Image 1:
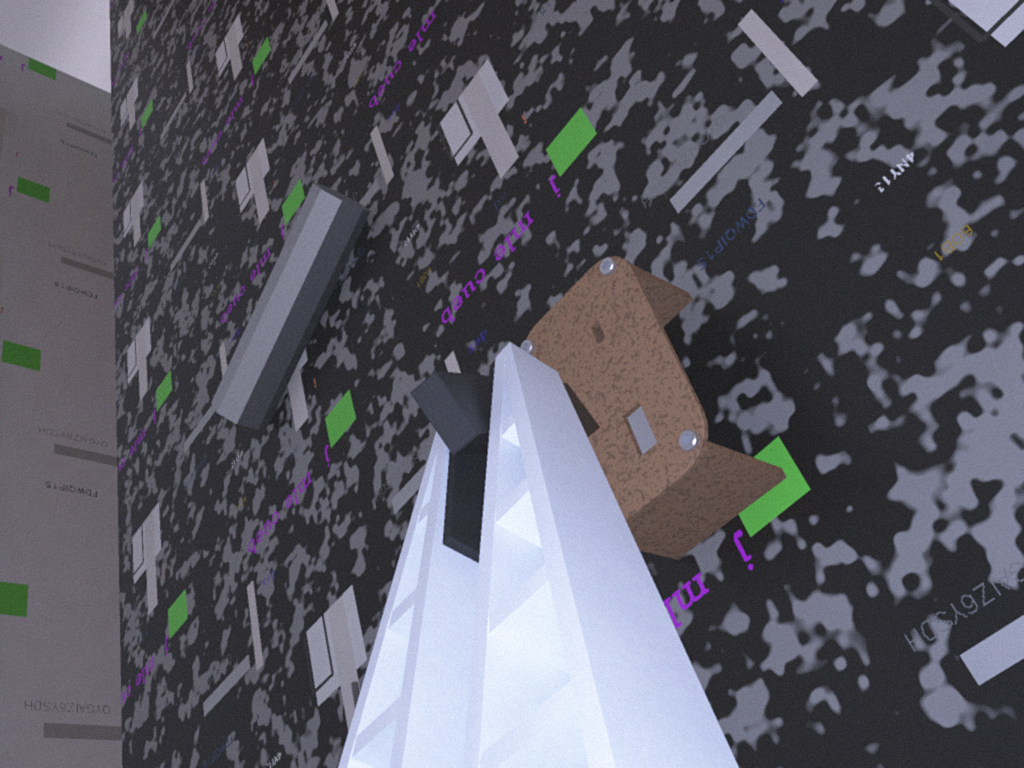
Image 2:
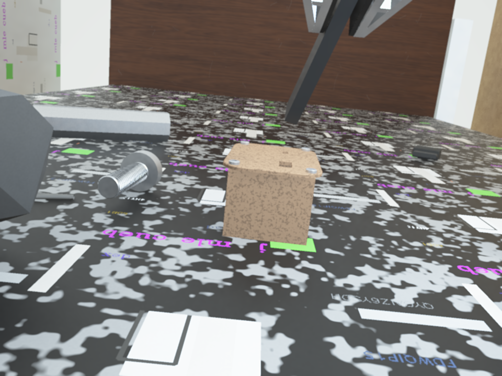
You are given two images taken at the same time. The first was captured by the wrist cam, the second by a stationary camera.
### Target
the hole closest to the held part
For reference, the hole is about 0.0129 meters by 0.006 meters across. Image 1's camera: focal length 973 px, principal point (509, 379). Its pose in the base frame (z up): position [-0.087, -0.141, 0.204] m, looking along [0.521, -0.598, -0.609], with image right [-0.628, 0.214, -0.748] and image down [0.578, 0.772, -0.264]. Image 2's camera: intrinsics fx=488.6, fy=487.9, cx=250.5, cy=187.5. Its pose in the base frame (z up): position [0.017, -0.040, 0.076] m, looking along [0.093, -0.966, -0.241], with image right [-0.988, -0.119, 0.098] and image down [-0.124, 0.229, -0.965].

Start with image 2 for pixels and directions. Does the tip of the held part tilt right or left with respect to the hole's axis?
Left
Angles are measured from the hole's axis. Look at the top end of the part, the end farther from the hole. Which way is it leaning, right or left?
Right
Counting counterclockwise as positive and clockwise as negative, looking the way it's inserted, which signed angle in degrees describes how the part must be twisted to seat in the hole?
-2.9°
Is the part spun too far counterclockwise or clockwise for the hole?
Counterclockwise
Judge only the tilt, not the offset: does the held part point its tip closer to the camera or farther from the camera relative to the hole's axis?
Farther
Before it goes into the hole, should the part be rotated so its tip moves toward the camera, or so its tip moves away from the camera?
It should be rotated so its tip moves toward the camera.
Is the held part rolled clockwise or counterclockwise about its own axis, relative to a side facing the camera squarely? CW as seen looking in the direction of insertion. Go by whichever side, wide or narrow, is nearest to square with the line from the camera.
Counterclockwise
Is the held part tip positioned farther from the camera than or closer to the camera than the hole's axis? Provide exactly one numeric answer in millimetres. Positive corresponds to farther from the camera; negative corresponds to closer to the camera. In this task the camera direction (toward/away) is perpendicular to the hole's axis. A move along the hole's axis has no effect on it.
-2.1
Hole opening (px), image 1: (639, 429)
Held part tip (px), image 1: (574, 413)
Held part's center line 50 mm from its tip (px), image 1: (493, 412)
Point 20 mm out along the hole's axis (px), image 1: (581, 408)
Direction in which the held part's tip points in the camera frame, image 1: [0.35, 0.03, 0.94]
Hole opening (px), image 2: (285, 164)
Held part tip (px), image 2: (291, 115)
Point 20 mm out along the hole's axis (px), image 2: (290, 121)
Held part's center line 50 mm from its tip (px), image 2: (338, 15)
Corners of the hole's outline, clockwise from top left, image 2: (279, 161), (291, 162), (292, 167), (278, 166)
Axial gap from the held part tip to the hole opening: 23.0 mm
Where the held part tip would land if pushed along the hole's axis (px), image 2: (285, 165)
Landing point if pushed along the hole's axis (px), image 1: (641, 436)
